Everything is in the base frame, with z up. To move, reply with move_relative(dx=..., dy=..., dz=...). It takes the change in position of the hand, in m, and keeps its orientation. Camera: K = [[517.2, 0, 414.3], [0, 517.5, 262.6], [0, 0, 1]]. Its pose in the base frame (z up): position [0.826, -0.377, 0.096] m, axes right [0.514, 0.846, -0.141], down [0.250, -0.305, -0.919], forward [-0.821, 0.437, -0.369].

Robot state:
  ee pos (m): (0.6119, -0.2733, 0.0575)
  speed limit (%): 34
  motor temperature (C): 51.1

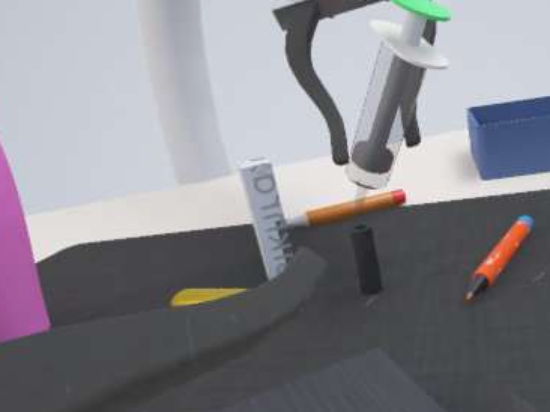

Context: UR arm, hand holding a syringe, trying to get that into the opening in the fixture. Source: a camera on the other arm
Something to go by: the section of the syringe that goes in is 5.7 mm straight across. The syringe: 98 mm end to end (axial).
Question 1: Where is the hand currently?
(0.6119, -0.2733, 0.0575)

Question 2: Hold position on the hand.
move_relative(dx=0.0000, dy=0.0000, dz=0.0000)
